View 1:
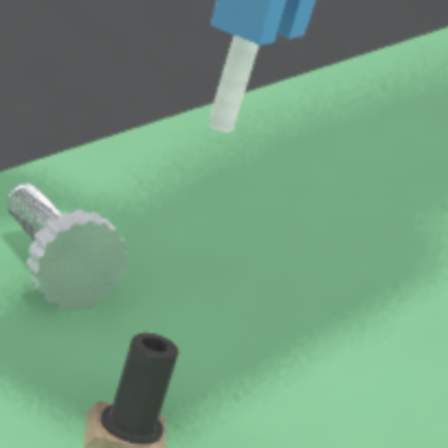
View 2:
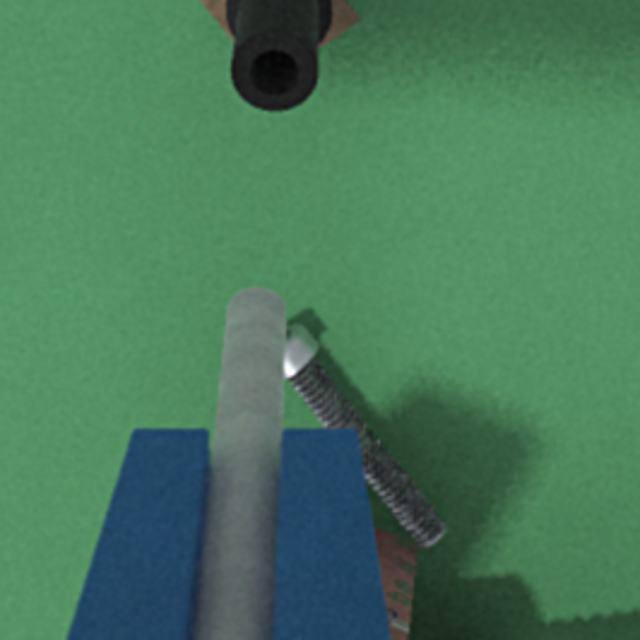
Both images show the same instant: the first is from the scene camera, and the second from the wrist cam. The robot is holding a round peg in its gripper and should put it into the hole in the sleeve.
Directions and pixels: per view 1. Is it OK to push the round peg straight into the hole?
Yes. It's lined up and straight, so guide it straight in.
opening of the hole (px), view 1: (155, 344)
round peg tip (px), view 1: (220, 126)
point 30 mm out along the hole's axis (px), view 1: (187, 238)
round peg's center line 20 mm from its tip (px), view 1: (244, 45)
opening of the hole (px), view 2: (274, 72)
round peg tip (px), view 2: (256, 312)
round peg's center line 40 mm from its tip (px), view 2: (236, 616)
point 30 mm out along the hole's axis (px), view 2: (267, 174)
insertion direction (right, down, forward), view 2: [0.00, -0.43, 0.90]
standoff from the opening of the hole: 59.3 mm
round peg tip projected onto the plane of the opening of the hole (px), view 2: (274, 72)
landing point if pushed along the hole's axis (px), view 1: (155, 344)
